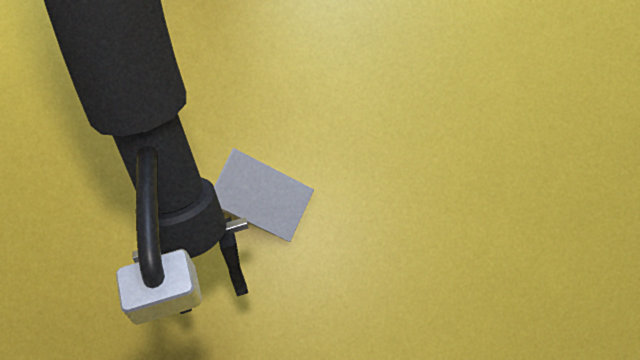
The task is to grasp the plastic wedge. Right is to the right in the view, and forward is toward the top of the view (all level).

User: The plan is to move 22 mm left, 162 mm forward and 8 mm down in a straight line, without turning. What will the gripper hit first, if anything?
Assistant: Nothing
